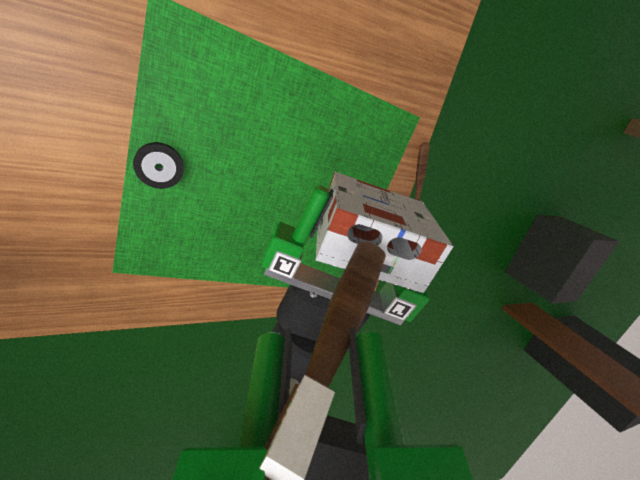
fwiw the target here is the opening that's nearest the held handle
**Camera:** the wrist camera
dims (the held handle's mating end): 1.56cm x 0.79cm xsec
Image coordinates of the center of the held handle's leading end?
(372, 247)
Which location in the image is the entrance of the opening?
(364, 236)
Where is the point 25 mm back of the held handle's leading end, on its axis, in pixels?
(361, 274)
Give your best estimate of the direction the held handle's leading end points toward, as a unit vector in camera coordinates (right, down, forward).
[0.34, -0.47, 0.81]
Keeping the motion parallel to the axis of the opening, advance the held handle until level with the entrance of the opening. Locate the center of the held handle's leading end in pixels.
(371, 242)
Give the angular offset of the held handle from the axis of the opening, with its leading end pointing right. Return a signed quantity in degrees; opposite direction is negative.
+18
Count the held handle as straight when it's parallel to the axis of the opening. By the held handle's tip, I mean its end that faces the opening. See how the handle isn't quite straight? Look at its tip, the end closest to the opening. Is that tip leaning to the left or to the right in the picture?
Right
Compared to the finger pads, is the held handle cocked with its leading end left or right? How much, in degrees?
20 degrees right
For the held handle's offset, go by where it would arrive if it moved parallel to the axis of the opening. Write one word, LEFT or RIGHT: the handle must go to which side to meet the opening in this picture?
LEFT
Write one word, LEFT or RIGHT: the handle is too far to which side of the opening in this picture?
RIGHT
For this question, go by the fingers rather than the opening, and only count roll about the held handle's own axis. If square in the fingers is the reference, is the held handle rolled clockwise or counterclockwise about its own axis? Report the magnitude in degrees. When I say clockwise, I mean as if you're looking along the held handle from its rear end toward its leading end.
20 degrees clockwise
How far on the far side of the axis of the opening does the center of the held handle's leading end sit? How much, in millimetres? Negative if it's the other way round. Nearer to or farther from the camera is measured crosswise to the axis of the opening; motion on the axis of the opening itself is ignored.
+4
